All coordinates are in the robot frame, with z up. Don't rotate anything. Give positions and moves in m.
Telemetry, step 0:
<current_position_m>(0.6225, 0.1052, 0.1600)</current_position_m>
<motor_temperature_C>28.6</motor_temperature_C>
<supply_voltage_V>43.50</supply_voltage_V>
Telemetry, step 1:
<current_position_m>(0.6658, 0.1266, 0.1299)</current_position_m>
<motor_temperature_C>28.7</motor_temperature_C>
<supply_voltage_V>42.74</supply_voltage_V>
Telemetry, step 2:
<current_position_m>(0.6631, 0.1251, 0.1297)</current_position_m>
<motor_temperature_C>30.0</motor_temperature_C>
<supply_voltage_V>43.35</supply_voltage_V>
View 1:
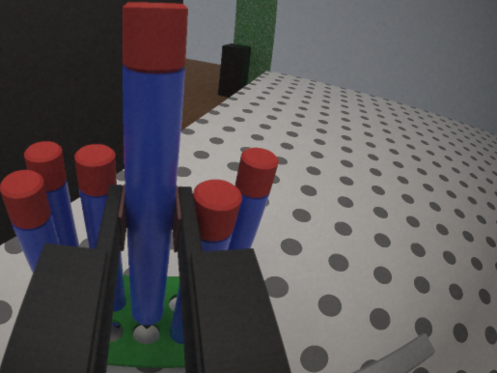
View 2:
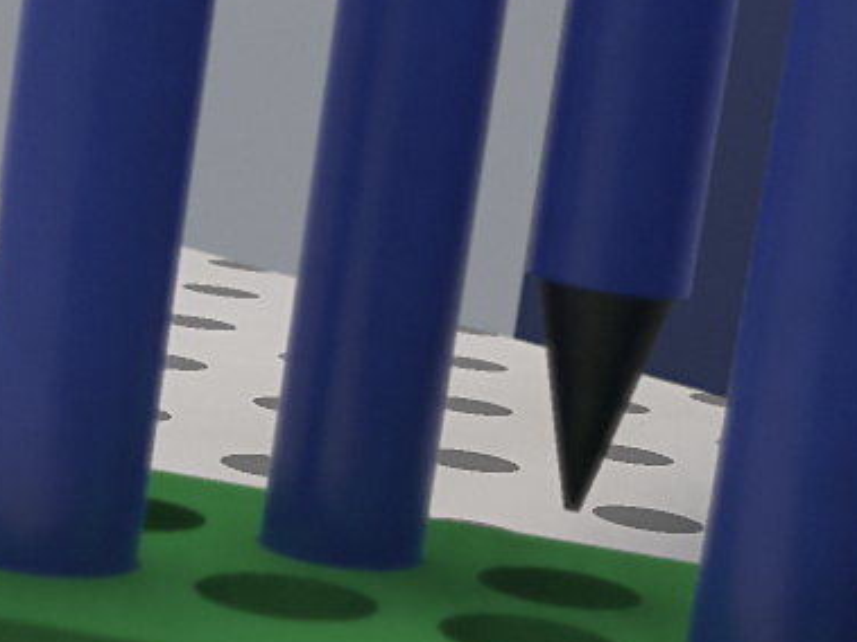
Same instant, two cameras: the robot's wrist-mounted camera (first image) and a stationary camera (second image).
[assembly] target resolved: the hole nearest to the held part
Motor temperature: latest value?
30.0 C
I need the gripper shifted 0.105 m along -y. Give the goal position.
(0.6631, 0.0201, 0.1297)
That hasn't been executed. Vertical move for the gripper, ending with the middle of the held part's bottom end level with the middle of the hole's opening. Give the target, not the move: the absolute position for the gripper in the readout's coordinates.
(0.6631, 0.1251, 0.1226)
